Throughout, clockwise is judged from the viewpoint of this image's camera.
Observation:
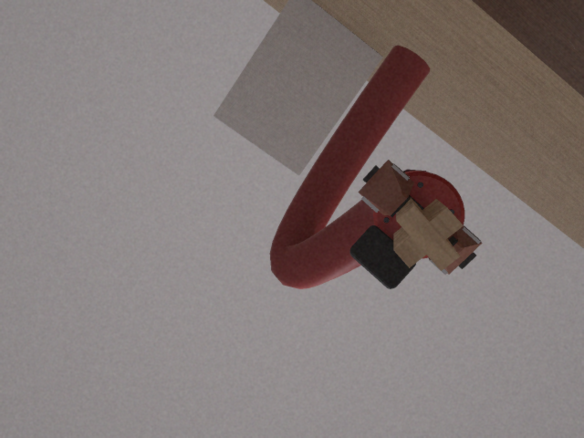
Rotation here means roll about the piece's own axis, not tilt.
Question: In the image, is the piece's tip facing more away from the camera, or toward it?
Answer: toward
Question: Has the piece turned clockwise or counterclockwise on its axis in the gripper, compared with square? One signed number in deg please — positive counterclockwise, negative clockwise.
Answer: -6
